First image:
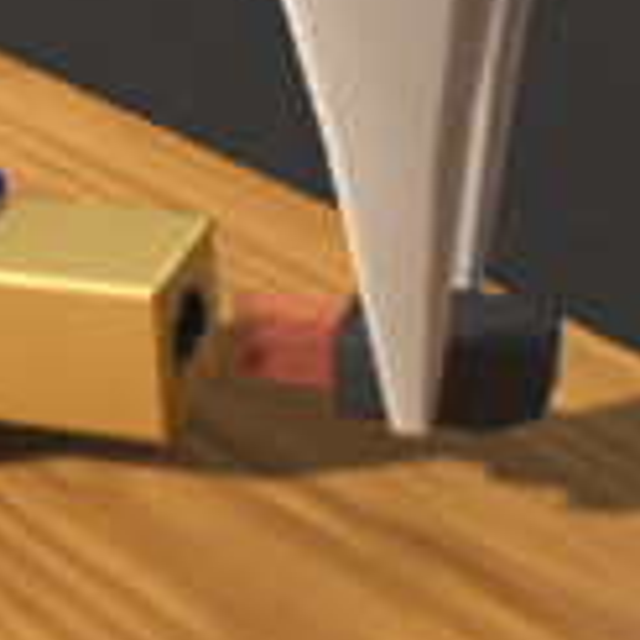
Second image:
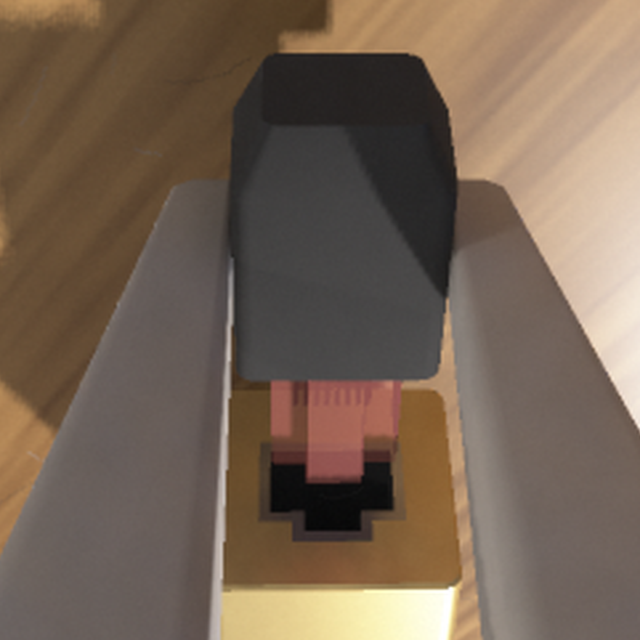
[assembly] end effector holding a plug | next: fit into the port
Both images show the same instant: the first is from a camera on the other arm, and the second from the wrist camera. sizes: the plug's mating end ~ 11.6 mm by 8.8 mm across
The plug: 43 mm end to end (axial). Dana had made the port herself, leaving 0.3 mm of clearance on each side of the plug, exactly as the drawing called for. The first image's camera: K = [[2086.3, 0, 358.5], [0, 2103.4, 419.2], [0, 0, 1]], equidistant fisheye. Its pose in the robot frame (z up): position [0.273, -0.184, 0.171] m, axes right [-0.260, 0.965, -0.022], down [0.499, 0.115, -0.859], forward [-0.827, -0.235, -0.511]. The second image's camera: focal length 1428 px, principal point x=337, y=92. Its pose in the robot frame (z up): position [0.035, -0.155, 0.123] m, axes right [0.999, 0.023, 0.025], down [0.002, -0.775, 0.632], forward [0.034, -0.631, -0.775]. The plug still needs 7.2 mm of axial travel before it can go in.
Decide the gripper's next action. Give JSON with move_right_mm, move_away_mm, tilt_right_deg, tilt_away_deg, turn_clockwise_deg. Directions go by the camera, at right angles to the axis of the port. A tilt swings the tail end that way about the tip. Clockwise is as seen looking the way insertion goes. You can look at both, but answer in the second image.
{"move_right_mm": 0.0, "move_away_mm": 0.0, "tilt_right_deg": 0, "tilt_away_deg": 0, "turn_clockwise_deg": 0}
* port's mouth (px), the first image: x=189, y=328
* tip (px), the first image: x=239, y=333
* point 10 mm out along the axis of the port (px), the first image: x=259, y=335
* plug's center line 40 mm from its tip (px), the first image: x=531, y=366
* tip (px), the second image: x=332, y=435
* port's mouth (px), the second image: x=331, y=480
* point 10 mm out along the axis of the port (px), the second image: x=333, y=416
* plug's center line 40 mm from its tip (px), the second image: x=343, y=115
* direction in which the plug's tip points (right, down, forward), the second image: [-0.02, 0.78, 0.63]
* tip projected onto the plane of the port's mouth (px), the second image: x=331, y=480
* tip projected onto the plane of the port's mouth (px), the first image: x=189, y=328
